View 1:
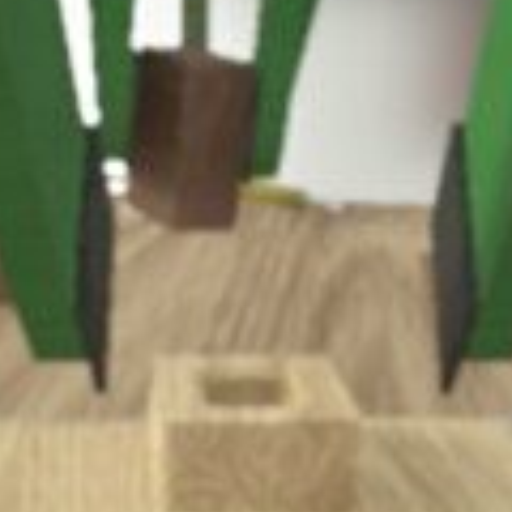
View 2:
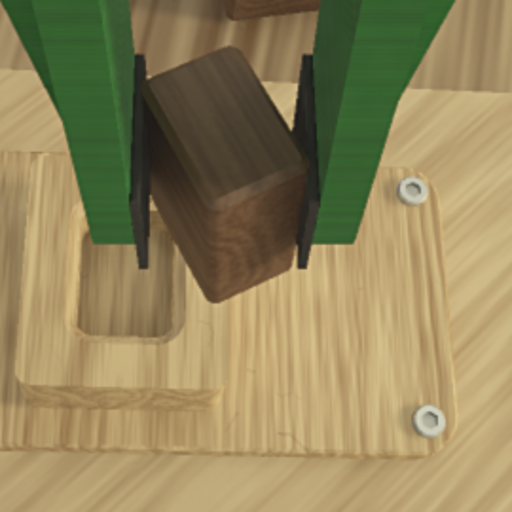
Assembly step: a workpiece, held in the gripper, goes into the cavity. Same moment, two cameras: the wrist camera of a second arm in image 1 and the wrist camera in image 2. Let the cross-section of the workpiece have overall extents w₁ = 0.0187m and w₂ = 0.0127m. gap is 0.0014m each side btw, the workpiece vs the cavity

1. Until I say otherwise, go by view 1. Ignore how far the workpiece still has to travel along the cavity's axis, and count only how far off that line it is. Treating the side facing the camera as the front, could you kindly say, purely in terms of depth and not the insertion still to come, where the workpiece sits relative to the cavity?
Behind it
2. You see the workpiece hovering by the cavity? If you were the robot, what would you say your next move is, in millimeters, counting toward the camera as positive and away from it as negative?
+3.6 mm
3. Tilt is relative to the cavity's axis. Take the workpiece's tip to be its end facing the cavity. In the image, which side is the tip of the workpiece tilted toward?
Left
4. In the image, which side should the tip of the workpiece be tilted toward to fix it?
Right
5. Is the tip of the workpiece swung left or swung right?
It's swung left.
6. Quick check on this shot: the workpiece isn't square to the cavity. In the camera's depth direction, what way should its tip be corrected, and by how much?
Toward the camera, 4°
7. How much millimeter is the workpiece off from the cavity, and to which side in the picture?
12.8 mm to the left
